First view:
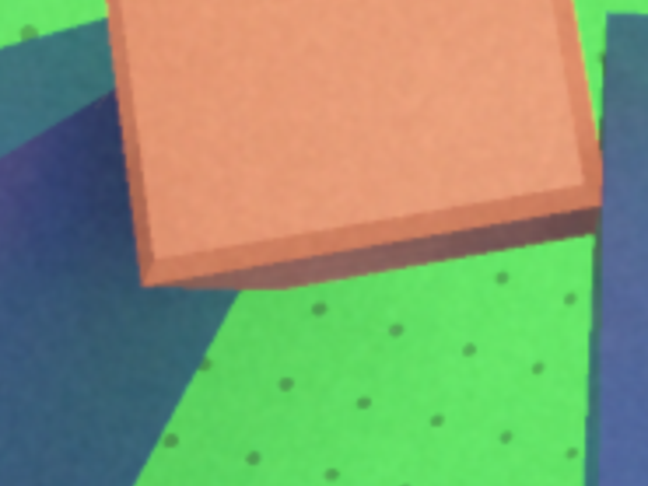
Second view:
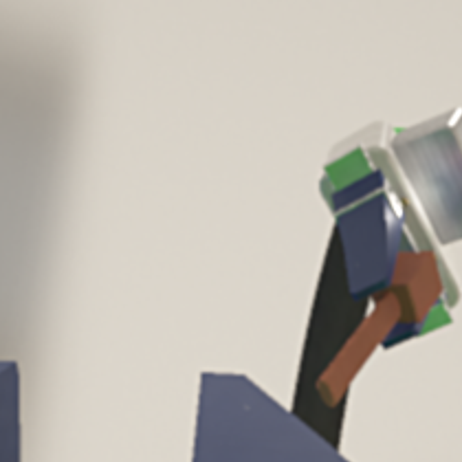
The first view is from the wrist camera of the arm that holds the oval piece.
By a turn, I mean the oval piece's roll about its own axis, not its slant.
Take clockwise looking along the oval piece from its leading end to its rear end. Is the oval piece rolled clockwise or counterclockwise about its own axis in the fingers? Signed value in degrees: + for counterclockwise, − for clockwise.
-13.0

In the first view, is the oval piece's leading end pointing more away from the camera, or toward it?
Away

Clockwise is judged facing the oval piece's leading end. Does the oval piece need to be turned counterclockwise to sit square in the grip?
Yes

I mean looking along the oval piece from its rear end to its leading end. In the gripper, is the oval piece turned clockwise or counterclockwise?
Counterclockwise

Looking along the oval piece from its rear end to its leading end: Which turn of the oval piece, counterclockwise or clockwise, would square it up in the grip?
Clockwise
